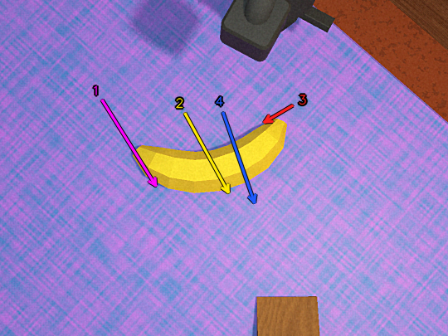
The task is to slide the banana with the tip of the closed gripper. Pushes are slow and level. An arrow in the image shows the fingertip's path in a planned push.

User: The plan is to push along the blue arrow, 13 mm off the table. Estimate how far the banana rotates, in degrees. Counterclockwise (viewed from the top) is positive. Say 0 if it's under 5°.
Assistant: -56
